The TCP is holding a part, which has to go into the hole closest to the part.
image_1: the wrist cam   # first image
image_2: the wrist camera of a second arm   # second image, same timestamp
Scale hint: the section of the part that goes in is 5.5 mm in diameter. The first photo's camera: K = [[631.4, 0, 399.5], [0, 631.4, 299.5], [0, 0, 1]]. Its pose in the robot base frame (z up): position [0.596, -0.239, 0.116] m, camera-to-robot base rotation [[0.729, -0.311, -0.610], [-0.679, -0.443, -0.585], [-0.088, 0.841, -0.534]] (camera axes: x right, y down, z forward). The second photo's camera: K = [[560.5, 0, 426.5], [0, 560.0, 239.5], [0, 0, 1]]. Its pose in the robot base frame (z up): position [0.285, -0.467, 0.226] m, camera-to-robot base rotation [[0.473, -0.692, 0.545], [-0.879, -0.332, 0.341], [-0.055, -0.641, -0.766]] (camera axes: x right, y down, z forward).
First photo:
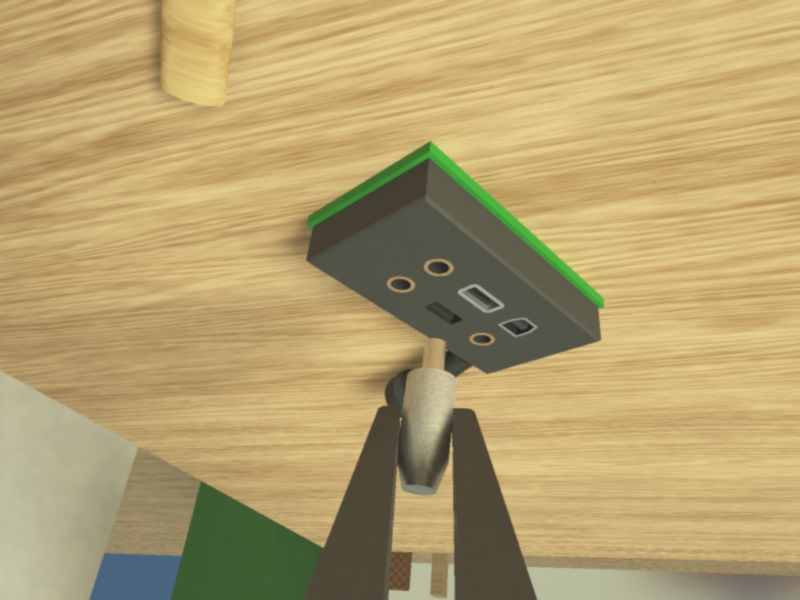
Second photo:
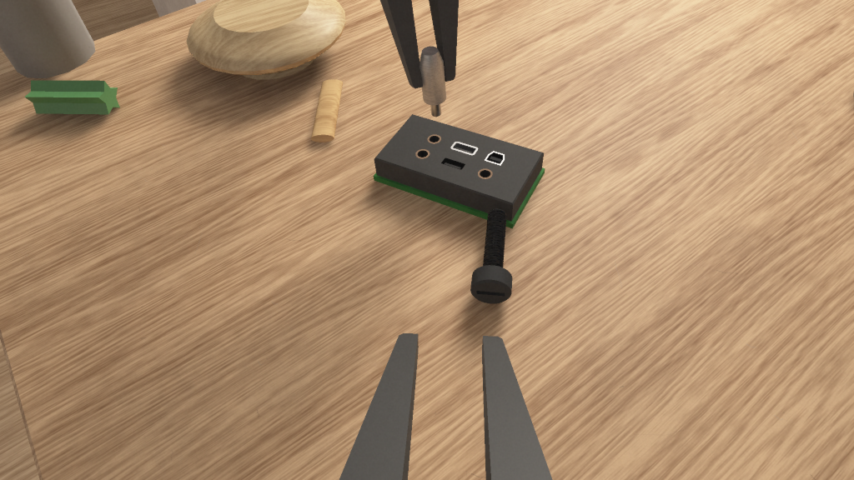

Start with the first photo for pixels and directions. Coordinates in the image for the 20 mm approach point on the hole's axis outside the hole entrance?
(434, 331)
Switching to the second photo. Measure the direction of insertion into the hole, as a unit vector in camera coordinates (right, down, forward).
[0.06, 0.64, 0.77]
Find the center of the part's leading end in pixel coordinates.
(436, 114)
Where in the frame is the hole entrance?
(434, 139)
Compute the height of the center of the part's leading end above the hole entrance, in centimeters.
2.01
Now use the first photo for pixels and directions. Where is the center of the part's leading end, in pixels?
(436, 340)
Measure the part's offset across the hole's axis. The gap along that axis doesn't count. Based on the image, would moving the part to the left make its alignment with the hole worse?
No
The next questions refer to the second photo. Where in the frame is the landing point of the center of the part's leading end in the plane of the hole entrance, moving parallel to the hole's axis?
(437, 143)
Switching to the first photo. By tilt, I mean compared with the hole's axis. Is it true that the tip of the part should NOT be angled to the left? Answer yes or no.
no
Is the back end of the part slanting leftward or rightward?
It slants leftward.
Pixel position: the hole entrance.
(438, 267)
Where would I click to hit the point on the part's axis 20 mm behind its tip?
(427, 412)
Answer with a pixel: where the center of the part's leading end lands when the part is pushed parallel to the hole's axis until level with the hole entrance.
(440, 276)
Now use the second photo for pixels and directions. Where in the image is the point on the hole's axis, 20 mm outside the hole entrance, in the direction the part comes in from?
(432, 110)
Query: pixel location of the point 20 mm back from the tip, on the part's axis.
(433, 83)
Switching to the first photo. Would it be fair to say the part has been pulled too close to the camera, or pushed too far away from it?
pushed
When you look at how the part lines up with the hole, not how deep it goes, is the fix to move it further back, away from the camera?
No
